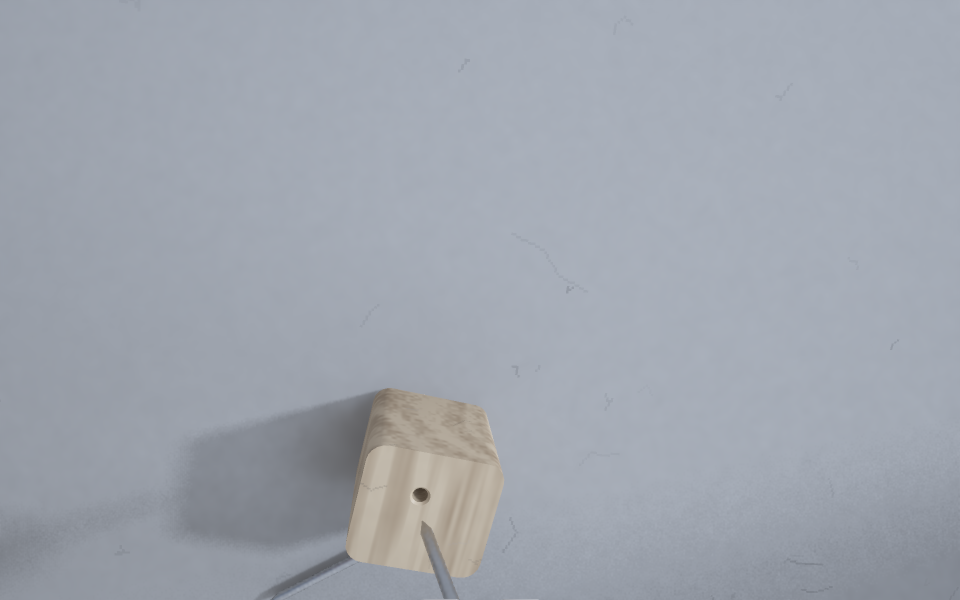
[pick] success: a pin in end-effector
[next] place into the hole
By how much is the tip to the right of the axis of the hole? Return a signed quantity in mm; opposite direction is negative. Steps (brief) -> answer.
Tip at [422, 521], hole at [420, 496]
Gap along the axis ≈ 9.3 mm
Pushed straight in, it lands at [421, 493]
Its miss has a component of 1.5 px to the right
Scale that way ≈ 5.39 px/mm
Offset = 1.5 / 5.39 = 0.3 mm
So: 0.3

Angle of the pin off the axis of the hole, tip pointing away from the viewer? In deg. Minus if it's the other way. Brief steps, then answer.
Tip at [422, 521]
10 mm back along its center line: [436, 557]
If it were straight, that would be at [423, 557]
The difference has a component of 2.4 px away from the viewer
At about 5.5 px/mm, that's 2.4 / 5.5 = 0.4 mm
Its tail end leans asin(0.4 / 10) = 2° that way, so its tip points toward the viewer
So: -2

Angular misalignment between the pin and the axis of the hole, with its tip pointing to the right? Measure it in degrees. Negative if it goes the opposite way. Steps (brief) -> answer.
Tip at [422, 521]
10 mm back along its center line: [436, 557]
If it were straight, that would be at [423, 557]
The difference has a component of 12.3 px to the right
At about 6.32 px/mm, that's 12.3 / 6.32 = 1.9 mm
Its tail end leans asin(1.9 / 10) = 11° that way, so its tip points to the left
So: -11

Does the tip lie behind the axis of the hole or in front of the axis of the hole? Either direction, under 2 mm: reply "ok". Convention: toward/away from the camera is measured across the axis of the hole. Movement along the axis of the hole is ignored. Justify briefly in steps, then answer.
Tip at [422, 521], hole at [420, 496]
Gap along the axis ≈ 9.3 mm
Pushed straight in, it lands at [421, 493]
Its miss has a component of 3.1 px toward the viewer
Scale that way ≈ 4.81 px/mm
Offset = 3.1 / 4.81 = 0.6 mm
So: ok

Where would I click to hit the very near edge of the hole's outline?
[419, 489]

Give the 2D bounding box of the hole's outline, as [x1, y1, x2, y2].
[412, 489, 428, 503]

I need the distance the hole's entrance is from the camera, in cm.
13.0 cm

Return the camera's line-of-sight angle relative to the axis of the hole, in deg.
31

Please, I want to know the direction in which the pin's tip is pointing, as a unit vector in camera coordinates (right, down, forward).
[-0.30, -0.28, 0.91]
